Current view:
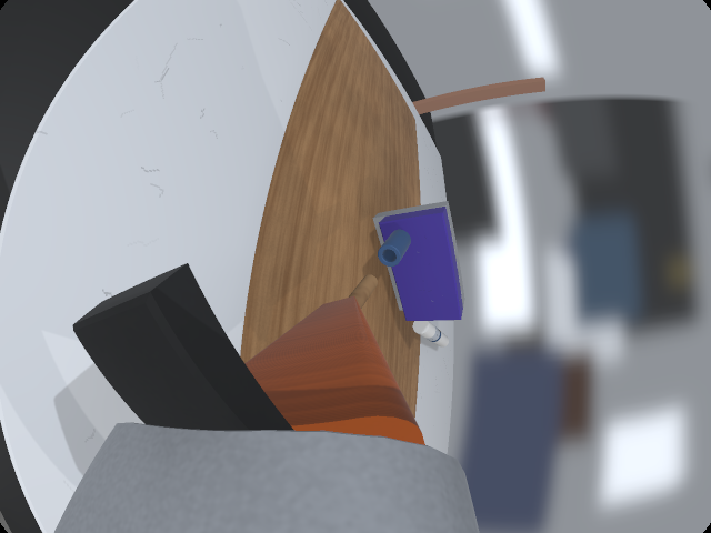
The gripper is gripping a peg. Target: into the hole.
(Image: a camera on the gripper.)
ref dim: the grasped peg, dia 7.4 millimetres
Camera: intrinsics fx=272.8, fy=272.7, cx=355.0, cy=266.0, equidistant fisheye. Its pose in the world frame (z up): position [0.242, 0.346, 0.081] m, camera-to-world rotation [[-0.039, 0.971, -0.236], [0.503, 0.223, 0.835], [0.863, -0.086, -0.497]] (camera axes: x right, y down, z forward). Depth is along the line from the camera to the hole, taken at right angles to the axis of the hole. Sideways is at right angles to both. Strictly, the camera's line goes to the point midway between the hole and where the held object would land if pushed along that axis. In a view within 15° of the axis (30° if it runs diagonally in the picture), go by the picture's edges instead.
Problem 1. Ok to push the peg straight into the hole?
Yes. It's lined up and straight, so push it straight in.
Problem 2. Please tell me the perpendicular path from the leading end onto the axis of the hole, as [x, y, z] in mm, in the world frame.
[0.2, 0.2, 0.0]
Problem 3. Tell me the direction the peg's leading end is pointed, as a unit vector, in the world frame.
[-0.65, 0.76, 0.00]
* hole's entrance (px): (388, 256)
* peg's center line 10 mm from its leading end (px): (363, 291)
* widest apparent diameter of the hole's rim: 14 px
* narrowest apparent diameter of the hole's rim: 12 px
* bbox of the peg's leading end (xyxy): [365, 275, 376, 285]
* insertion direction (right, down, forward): [0.41, -0.47, 0.79]
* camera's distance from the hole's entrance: 15.3 cm
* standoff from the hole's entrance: 27 mm
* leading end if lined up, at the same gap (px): (371, 281)
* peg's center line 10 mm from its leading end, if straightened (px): (363, 291)
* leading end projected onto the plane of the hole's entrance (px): (388, 255)
